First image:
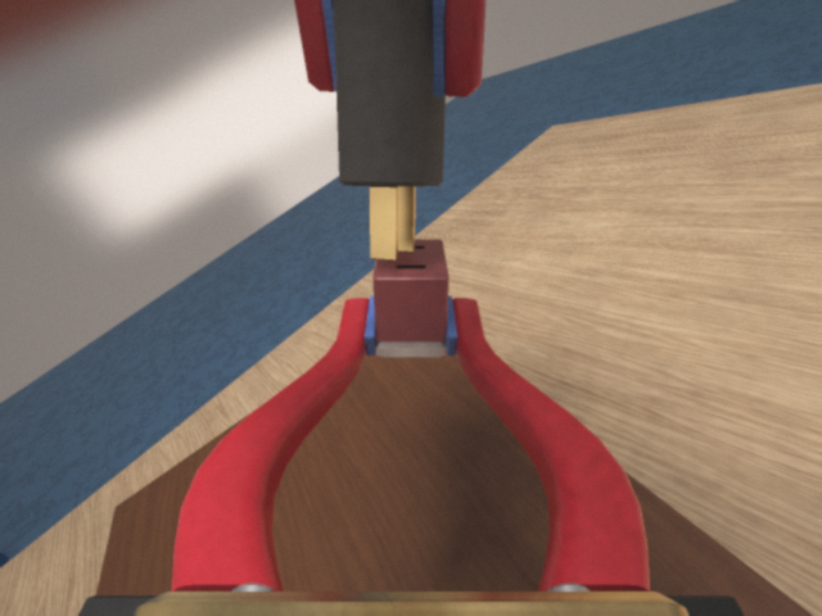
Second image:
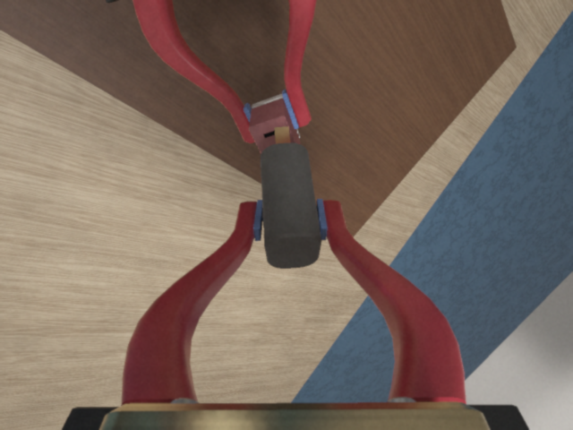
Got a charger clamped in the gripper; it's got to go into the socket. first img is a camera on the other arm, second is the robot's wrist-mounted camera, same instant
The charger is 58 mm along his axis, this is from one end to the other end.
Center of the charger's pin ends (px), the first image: [393, 255]
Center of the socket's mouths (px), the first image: [410, 256]
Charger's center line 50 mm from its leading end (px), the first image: [394, 24]
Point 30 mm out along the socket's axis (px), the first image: [410, 131]
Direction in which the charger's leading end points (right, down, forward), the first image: [-0.01, 0.96, 0.28]
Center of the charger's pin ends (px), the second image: [282, 138]
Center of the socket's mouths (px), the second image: [276, 144]
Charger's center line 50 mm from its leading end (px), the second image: [291, 234]
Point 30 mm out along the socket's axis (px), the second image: [275, 186]
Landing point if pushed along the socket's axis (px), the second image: [281, 136]
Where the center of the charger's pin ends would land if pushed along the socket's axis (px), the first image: [393, 261]

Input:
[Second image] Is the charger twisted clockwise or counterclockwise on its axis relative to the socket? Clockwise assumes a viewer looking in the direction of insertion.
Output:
Clockwise

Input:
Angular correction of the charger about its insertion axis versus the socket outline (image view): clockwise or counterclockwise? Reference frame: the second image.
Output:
counterclockwise

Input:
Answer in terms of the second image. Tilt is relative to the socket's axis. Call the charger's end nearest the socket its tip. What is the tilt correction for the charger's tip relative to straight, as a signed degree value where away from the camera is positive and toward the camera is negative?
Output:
+12°

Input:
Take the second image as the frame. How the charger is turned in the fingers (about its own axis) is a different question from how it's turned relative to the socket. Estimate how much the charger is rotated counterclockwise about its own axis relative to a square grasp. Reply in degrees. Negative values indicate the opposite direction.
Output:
0

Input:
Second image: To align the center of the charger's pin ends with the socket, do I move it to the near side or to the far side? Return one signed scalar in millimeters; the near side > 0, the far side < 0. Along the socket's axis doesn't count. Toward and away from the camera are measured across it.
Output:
-4.8

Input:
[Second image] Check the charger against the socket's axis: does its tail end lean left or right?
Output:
Right

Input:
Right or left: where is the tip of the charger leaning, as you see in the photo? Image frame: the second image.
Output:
left

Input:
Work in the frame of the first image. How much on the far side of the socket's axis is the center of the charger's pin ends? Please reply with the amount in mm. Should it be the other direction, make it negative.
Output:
-3.4

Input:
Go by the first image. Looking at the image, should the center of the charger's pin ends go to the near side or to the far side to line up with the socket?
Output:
Far side
